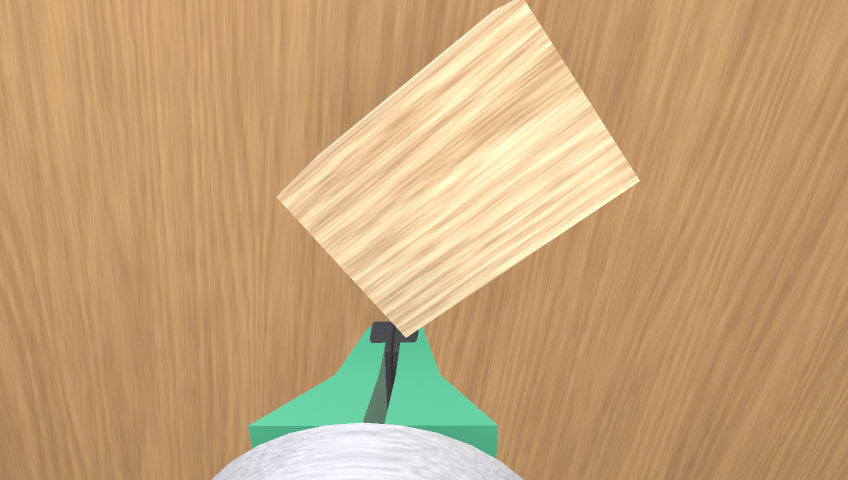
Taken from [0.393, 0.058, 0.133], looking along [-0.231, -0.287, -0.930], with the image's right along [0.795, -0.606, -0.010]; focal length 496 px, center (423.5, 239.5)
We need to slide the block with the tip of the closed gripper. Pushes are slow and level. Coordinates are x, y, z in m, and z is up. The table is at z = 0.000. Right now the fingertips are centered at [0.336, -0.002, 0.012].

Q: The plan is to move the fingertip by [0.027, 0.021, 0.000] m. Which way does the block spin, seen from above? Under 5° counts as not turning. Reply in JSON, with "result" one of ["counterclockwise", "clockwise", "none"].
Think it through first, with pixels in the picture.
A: The push goes from [396, 352] to [426, 245].
In the picture, it goes mostly up.
The center of mass is at [451, 165]. Projected to the push's height, it's at [450, 157].
The push's line passes through the center of mass.
Pushing up, through the center of mass, slides it with almost no turn.
Answer: {"result": "none"}
